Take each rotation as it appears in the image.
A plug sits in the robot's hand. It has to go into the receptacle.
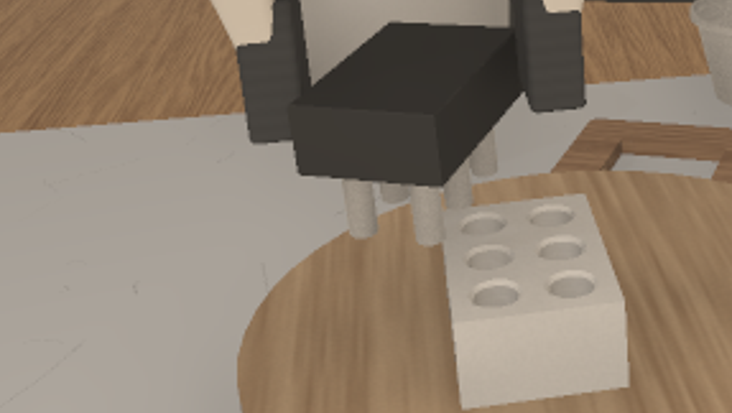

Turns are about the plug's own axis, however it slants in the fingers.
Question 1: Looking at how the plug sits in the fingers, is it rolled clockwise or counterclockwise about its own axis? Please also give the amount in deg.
26.6° clockwise
